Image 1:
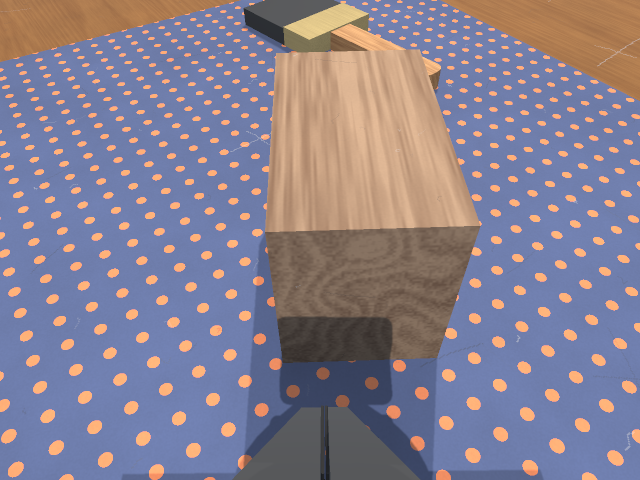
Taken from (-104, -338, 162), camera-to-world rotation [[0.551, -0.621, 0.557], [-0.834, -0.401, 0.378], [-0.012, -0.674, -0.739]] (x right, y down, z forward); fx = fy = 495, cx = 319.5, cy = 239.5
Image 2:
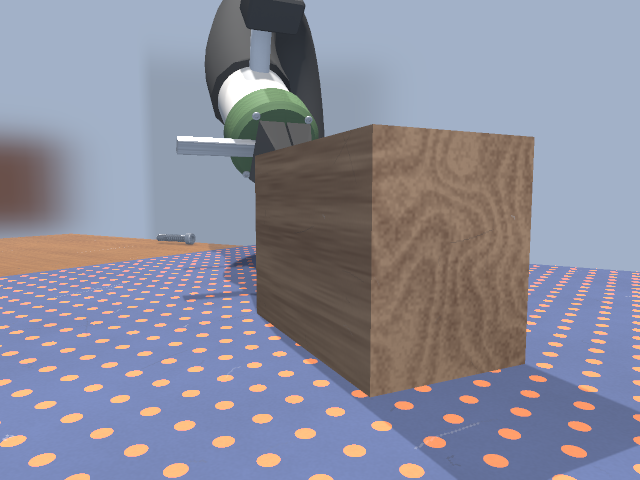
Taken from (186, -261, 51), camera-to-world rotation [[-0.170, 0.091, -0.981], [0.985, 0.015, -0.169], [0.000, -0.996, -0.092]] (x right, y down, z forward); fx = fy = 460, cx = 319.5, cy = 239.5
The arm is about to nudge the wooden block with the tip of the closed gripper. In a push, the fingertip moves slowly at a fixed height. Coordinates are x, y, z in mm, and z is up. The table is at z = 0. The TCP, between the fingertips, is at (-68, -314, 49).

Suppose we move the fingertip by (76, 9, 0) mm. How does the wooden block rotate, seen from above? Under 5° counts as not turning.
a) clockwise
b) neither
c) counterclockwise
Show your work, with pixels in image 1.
The push goes from (324, 433) to (432, 217).
In image 1, it goes mostly up.
The center of mass is at (353, 200). Projected to the push's height, it's at (355, 169).
The push's line passes right of the center of mass.
Pushing up, right of the center of mass, turns it counterclockwise.
Answer: c
